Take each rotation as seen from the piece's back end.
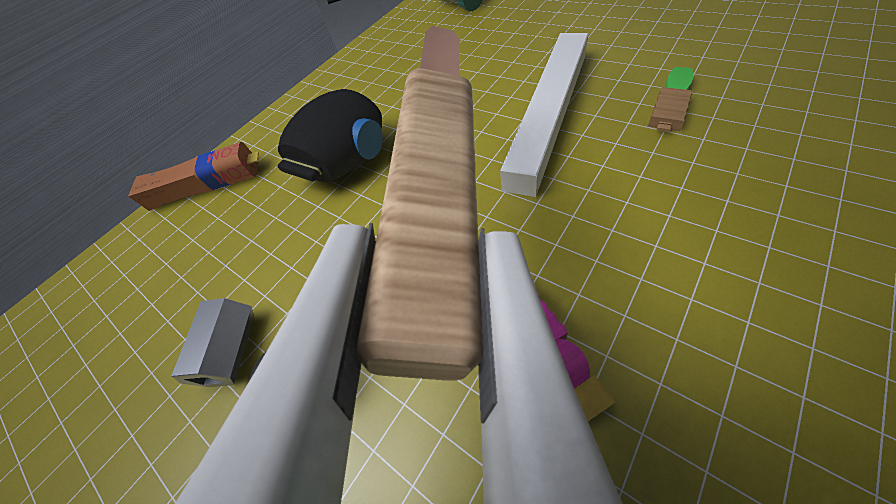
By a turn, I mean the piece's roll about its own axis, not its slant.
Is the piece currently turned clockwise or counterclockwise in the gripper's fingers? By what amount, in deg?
Clockwise, 7.4°
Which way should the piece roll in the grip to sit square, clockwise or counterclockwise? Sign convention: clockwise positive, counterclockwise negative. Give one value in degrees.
-7.4
